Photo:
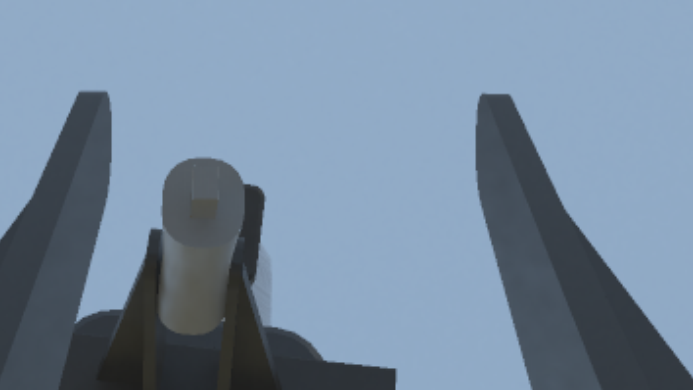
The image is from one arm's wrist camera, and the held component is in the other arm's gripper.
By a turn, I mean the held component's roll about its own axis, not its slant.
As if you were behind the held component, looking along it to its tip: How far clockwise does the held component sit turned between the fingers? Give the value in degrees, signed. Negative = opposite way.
5

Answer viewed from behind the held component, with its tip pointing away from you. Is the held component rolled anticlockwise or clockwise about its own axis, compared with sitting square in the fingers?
clockwise
